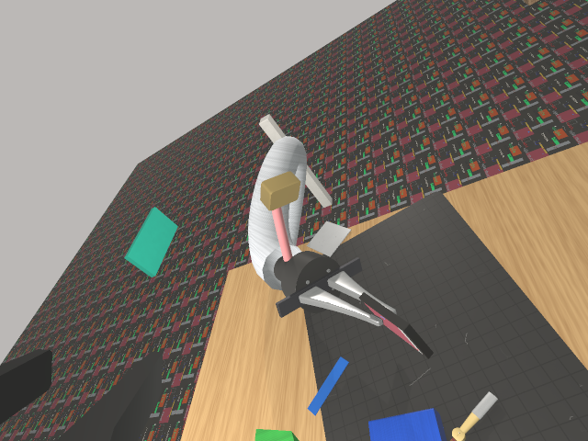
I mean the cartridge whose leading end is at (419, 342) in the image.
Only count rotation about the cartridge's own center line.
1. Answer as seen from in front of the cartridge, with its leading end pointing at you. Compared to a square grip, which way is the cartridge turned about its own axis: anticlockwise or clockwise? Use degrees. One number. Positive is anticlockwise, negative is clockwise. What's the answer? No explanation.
27

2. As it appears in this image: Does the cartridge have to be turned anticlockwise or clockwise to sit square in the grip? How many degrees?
Clockwise, 27 degrees
